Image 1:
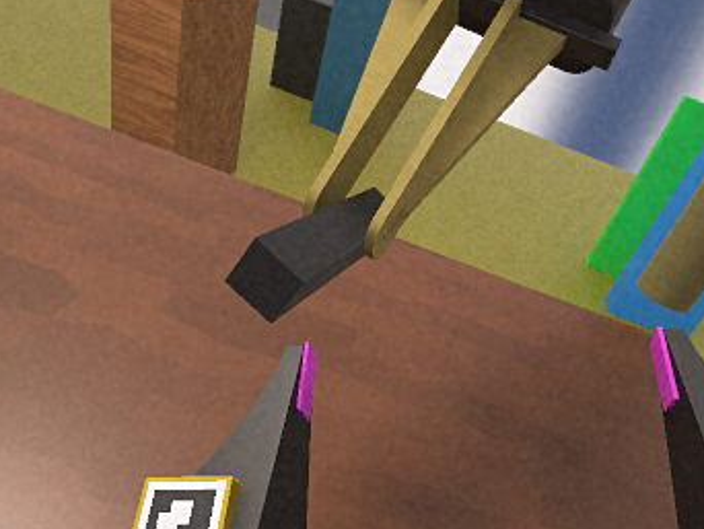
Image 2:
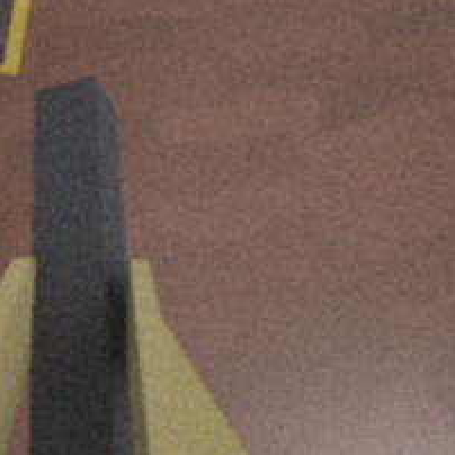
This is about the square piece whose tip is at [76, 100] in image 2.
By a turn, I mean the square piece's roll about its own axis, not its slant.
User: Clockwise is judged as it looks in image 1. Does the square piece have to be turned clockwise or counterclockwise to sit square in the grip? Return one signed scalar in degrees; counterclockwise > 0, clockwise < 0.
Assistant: 20

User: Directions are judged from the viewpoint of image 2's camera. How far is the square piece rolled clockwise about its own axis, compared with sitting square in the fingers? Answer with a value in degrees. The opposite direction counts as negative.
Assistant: -20

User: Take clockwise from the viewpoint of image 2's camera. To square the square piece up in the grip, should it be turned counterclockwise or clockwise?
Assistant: clockwise

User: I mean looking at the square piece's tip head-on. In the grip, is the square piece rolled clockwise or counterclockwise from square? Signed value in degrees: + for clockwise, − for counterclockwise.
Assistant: 20
